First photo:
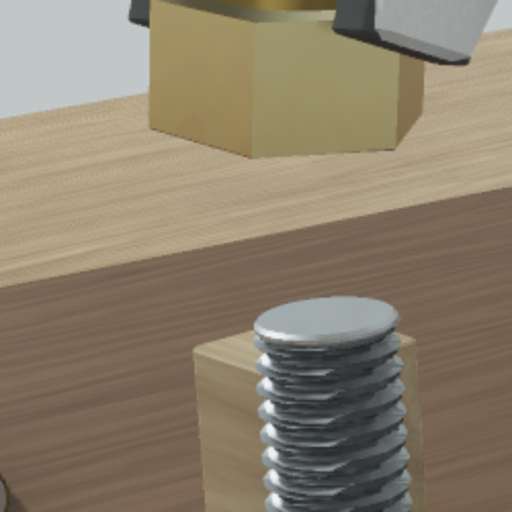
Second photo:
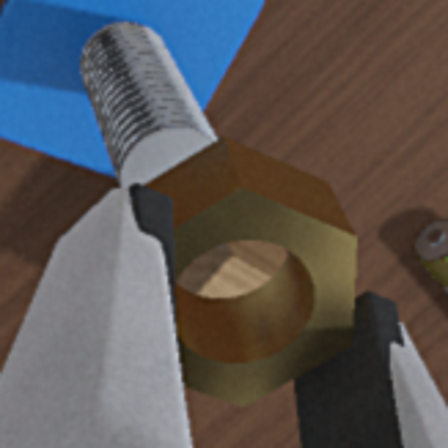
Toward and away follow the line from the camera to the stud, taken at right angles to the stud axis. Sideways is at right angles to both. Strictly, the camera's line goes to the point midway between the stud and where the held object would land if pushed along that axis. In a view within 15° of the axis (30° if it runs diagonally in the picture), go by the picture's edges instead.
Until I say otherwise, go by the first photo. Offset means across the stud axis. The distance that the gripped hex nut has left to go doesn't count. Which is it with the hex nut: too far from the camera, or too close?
Too close to the camera, 2 mm.

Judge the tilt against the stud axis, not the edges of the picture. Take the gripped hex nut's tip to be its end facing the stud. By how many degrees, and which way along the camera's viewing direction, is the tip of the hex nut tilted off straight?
5° away from the camera

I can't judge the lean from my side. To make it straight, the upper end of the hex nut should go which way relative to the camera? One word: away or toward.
away

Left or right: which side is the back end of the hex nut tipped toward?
Right

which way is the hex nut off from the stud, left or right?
left
